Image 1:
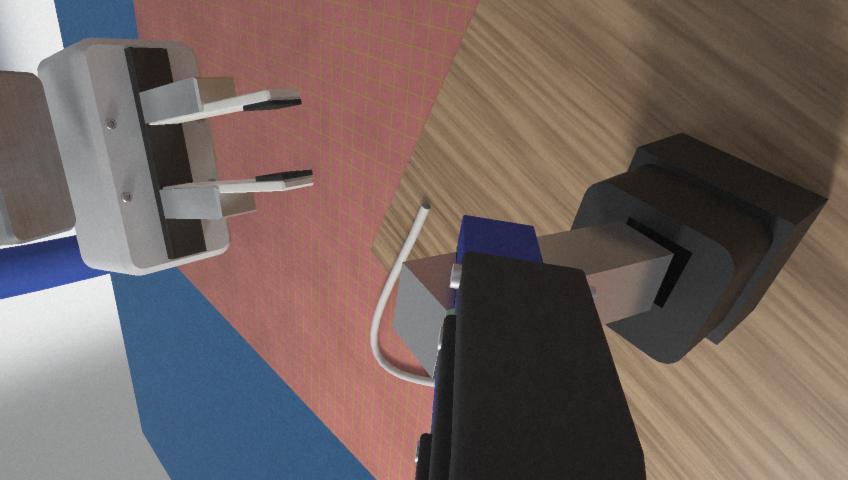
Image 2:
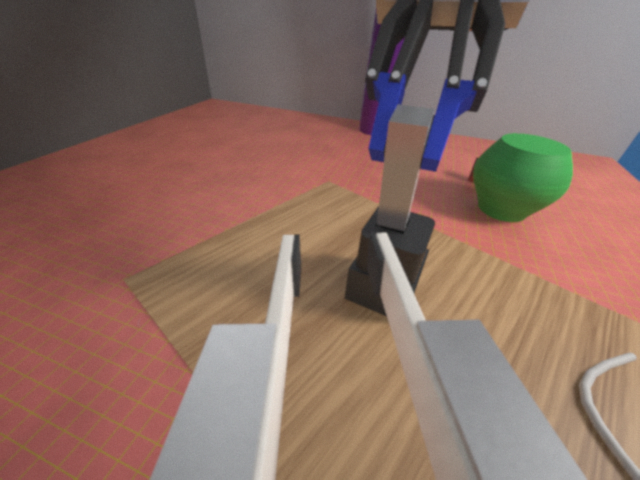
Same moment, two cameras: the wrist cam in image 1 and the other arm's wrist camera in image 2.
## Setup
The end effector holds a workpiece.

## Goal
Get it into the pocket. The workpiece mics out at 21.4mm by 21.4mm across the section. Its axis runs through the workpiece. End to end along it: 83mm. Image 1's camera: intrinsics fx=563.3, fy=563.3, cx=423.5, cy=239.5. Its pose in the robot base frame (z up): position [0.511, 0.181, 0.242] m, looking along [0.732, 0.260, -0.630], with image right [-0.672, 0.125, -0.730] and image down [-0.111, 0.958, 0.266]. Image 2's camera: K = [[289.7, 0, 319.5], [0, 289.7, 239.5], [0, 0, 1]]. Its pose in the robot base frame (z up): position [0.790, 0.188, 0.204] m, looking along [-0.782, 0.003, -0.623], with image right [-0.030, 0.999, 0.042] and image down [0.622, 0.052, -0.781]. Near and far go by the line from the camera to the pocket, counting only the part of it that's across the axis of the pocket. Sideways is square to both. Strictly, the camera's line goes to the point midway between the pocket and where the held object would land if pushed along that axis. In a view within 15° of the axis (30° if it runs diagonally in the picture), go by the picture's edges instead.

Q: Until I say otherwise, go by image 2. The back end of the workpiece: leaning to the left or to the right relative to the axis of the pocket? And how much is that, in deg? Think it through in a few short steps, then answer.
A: Tip at (393, 218)
50 mm back along its center line: (403, 164)
If it were straight, that would be at (408, 157)
The difference has a component of 3.1 px to the left
At about 1.54 px/mm, that's 3.1 / 1.54 = 2.0 mm
Its back end leans asin(2.0 / 50) = 2° that way, so its tip points to the right
Final answer: Left, 2 deg
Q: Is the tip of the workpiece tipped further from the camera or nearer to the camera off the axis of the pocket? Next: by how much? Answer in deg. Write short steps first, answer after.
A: If it were straight, the workpiece would be seen about 58° from end-on
It's seen about 46° from end-on
Its back end leans 58 - 46 = 12° nearer to the camera, so its tip points further from the camera
Final answer: Further, 12 deg
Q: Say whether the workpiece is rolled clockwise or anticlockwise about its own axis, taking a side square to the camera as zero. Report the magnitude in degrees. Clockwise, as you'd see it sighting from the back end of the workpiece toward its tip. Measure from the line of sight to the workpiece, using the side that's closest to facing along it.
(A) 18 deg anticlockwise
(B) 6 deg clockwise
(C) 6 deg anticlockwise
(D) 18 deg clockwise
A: B
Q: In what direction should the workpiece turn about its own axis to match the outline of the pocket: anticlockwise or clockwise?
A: Clockwise
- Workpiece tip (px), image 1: (635, 264)
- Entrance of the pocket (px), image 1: (645, 262)
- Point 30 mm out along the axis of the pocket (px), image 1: (597, 291)
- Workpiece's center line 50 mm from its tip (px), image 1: (517, 294)
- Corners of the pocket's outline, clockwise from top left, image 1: (629, 216), (692, 253), (662, 308), (604, 270)
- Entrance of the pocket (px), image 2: (392, 222)
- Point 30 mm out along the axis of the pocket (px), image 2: (400, 189)
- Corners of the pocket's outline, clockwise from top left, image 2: (383, 211), (410, 219), (403, 234), (374, 225)
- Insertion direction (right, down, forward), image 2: [-0.04, 0.78, 0.62]
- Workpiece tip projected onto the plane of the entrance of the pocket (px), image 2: (392, 223)
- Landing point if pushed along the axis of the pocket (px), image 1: (642, 260)
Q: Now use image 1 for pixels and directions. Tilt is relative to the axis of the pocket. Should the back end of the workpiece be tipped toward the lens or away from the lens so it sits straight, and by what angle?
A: Toward the lens, 5°
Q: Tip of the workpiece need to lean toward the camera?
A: No
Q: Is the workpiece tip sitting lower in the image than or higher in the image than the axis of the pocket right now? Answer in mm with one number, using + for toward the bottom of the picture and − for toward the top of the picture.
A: -1.0
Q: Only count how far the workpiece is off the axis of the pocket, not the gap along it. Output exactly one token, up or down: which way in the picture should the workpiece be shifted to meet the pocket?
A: down
